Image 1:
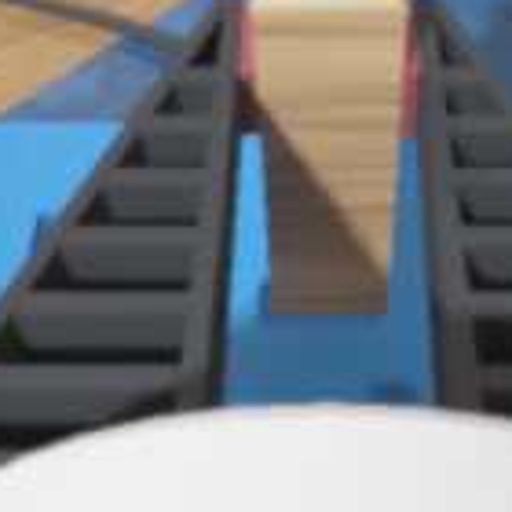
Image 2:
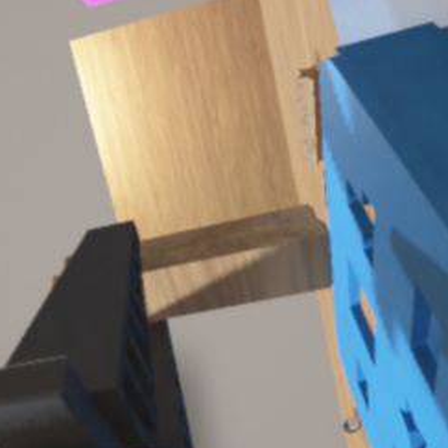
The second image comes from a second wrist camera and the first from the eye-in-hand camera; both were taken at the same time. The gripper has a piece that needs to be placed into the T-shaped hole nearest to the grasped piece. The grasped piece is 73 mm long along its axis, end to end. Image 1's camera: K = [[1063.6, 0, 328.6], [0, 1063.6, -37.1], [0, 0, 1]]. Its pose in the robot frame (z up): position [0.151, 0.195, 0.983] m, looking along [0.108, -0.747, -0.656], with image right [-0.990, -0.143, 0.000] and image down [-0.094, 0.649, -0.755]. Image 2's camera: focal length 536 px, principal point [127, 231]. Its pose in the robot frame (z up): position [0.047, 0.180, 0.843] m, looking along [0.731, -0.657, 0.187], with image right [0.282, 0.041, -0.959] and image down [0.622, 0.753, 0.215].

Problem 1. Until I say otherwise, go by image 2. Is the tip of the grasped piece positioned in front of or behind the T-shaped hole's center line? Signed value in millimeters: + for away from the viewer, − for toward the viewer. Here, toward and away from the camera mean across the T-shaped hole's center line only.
-6
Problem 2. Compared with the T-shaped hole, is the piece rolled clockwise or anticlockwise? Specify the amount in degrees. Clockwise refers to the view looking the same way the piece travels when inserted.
0°
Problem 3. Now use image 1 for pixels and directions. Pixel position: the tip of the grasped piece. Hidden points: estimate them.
[329, 267]
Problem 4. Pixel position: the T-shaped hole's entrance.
[318, 269]
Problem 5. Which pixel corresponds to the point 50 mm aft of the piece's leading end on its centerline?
[329, 70]
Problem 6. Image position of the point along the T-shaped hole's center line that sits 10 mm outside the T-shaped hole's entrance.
[318, 238]
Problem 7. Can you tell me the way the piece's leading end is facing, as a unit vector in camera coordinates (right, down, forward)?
[0.00, 0.75, 0.66]
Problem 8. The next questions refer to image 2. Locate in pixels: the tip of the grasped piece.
[322, 236]
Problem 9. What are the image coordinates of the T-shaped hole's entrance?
[359, 215]
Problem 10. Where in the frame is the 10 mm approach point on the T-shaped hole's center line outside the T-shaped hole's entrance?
[321, 223]
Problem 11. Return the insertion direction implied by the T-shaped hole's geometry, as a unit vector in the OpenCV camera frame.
[0.96, -0.21, -0.19]
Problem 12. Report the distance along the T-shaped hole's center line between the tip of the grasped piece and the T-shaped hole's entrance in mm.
12 mm
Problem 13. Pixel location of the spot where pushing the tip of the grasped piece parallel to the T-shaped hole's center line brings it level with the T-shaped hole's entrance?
[368, 226]
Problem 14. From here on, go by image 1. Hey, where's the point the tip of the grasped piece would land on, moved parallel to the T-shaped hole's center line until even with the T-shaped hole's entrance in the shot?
[329, 303]
